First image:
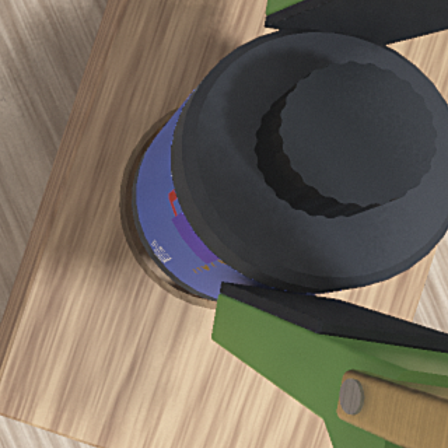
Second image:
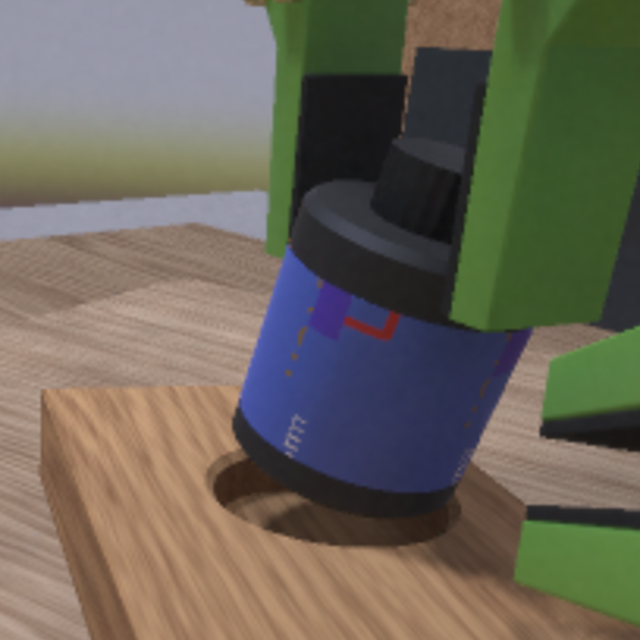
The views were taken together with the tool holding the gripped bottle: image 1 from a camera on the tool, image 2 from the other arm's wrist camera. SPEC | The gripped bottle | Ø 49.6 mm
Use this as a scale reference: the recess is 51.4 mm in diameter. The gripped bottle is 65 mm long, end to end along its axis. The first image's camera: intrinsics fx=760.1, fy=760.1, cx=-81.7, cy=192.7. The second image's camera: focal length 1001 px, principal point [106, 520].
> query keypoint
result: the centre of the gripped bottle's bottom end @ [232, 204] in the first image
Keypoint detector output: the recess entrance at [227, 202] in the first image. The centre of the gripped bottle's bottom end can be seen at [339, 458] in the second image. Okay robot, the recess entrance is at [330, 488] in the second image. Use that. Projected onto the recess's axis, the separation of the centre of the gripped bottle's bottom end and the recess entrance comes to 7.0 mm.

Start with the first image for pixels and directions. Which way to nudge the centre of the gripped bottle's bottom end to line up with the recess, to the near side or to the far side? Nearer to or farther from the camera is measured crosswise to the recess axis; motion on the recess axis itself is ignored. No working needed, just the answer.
far side
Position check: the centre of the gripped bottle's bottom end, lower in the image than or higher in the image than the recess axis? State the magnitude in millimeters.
0.5 mm lower
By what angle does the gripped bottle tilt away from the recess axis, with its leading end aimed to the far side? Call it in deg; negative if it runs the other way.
5
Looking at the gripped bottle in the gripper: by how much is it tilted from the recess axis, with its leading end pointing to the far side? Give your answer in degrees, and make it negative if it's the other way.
5
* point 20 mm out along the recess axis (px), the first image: [261, 203]
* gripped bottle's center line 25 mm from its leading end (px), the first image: [268, 183]
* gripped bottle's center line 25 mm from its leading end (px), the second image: [380, 355]
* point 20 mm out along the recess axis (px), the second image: [344, 403]
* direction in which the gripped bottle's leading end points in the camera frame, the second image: [-0.21, 0.81, 0.55]
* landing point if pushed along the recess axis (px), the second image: [334, 487]
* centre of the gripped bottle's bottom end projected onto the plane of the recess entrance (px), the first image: [221, 204]
